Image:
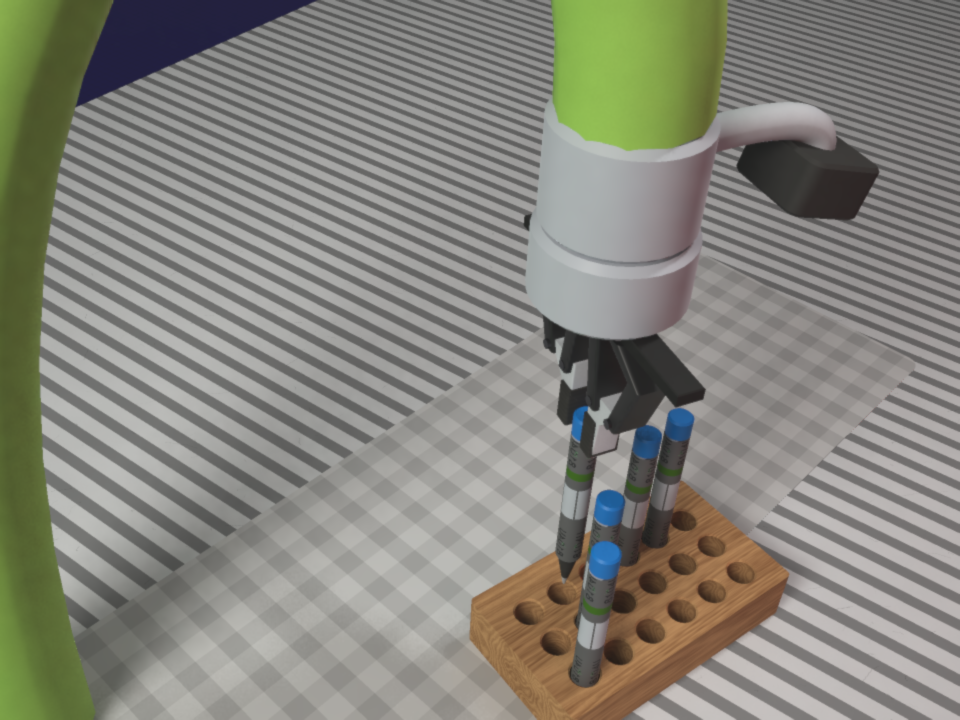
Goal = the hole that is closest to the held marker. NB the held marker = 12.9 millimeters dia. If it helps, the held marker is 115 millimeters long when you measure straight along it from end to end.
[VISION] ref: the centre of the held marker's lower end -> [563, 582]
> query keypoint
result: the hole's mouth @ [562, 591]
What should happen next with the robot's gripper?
It's lined up and straight, so guide it straight in.
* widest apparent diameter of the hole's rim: 29 px
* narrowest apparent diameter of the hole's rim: 23 px
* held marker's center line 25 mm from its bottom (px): [568, 550]
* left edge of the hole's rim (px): [548, 589]
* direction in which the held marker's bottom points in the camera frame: [-0.04, 0.76, 0.65]
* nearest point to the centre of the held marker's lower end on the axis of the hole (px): [563, 582]
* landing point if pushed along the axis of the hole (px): [562, 591]
